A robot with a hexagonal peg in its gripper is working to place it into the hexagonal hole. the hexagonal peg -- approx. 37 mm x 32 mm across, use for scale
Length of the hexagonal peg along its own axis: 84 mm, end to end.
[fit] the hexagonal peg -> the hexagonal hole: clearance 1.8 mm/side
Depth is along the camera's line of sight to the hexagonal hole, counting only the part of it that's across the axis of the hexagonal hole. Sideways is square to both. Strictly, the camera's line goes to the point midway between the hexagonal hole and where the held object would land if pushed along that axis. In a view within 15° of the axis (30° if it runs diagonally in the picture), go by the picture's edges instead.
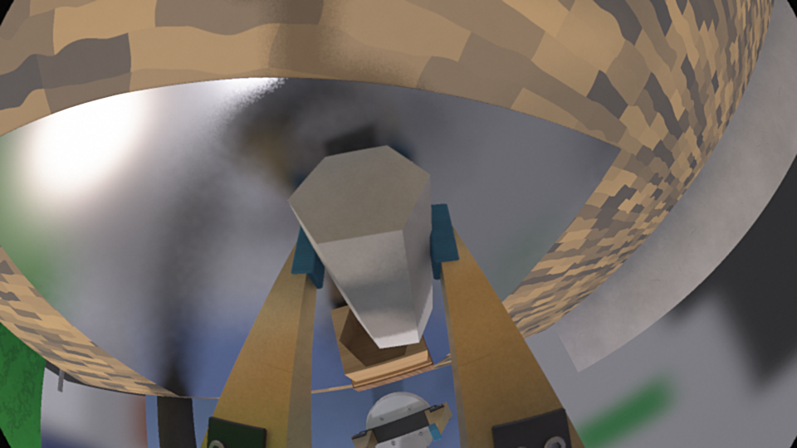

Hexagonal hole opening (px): [375, 330]
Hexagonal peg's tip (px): [395, 314]
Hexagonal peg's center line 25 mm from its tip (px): [388, 292]
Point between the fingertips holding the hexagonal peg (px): [374, 220]
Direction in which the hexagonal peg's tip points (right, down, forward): [0.10, 0.64, 0.77]
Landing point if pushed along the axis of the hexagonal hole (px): [397, 323]
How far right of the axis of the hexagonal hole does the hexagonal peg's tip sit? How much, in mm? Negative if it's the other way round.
+12.0
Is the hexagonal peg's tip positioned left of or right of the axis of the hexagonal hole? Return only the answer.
Right
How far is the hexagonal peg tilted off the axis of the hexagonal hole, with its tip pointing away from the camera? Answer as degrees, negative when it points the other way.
0
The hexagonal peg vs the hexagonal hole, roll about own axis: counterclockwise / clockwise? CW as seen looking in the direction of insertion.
Clockwise
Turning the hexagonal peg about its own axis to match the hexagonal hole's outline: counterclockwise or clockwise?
Counterclockwise
